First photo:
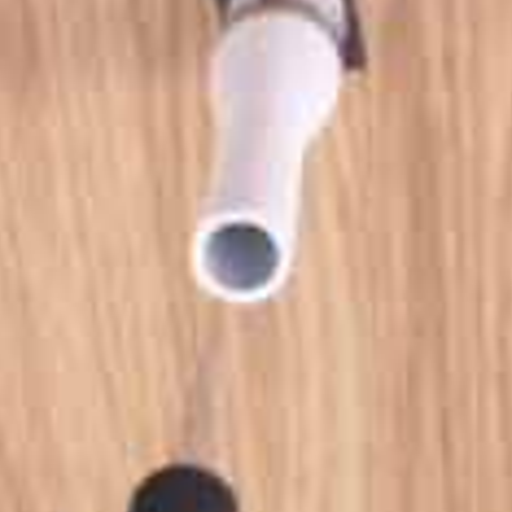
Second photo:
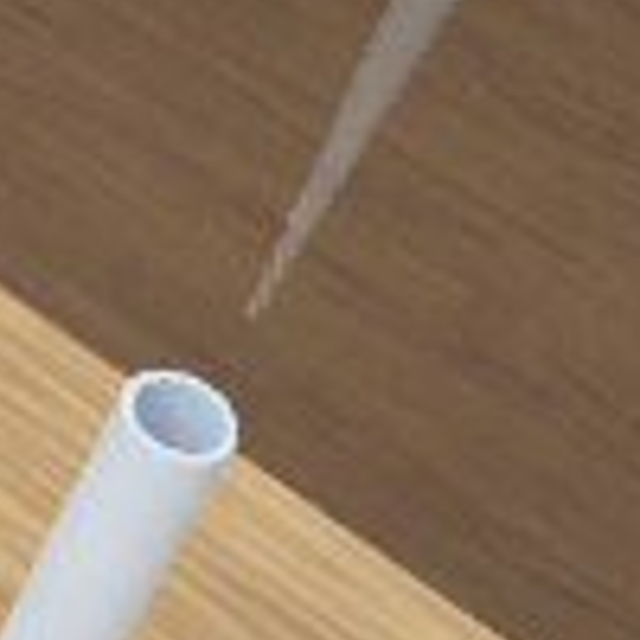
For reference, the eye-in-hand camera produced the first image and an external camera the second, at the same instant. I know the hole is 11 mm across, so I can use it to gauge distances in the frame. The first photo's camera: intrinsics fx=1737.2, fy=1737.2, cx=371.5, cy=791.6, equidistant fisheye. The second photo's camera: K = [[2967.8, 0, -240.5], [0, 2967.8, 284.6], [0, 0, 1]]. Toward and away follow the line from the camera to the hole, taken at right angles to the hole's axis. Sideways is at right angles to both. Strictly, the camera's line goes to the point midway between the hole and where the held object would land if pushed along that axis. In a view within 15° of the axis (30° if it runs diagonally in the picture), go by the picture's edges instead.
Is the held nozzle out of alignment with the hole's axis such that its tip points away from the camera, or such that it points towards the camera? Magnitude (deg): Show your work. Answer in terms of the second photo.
If it were straight, the held nozzle would be seen about 50° from end-on
It's seen about 50° from end-on
Its back end leans 50 - 50 = 0°
=> 0°
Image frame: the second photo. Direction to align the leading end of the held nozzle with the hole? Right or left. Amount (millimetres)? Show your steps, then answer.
Tip at [252, 314], hole at [179, 416]
Gap along the axis ≈ 17.7 mm
Pushed straight in, it lands at [193, 421]
Its miss has a component of 15.1 px right
Scale that way ≈ 9.13 px/mm
Offset = 15.1 / 9.13 = 1.7 mm
=> Left, 1.7 mm
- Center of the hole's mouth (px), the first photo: [240, 256]
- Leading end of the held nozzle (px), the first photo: [224, 297]
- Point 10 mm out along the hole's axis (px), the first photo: [235, 284]
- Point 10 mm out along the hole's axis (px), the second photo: [211, 356]
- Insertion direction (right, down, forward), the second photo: [-0.25, 0.68, 0.69]
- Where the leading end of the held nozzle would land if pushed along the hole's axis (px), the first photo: [233, 247]
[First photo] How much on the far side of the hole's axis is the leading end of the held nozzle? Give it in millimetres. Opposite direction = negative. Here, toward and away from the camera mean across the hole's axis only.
-1.2
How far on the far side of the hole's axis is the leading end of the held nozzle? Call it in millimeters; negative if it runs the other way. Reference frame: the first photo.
-1.2
